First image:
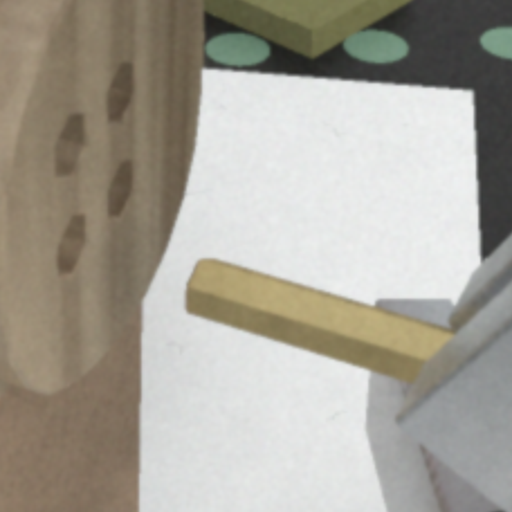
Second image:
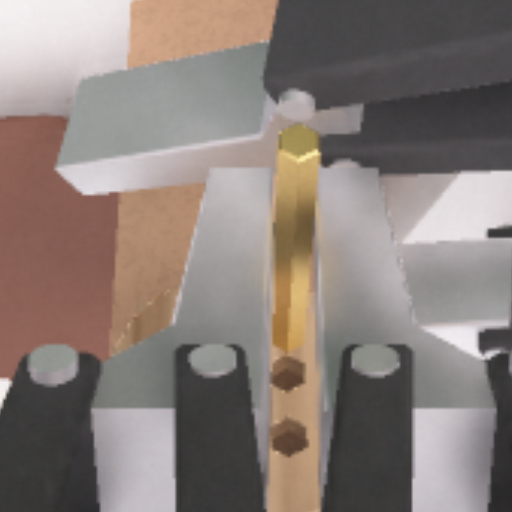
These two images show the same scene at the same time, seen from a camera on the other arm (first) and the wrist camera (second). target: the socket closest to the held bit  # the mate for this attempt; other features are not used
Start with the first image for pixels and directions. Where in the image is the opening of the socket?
(73,245)
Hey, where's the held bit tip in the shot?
(196,284)
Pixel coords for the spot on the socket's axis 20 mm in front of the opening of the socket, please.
(285,310)
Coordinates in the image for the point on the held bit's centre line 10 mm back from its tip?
(305,317)
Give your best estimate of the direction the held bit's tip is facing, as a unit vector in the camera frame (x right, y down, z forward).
[-0.88, -0.27, 0.38]
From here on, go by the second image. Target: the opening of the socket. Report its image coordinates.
(286,372)
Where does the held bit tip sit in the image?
(287,336)
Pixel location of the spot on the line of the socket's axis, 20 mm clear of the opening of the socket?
(286,309)
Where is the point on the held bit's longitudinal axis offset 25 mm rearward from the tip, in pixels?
(292,251)
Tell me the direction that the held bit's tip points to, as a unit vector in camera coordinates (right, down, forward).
[-0.03, 0.57, 0.82]
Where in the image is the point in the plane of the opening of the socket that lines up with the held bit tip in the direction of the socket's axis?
(287,372)
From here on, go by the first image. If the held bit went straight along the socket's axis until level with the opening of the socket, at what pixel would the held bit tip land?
(72,246)
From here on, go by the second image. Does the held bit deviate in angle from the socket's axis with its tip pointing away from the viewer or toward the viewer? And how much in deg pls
1.4° away
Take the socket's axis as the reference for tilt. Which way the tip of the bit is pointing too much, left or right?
It points too much to the left.
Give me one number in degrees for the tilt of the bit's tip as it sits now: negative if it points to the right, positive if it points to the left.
+1.7°
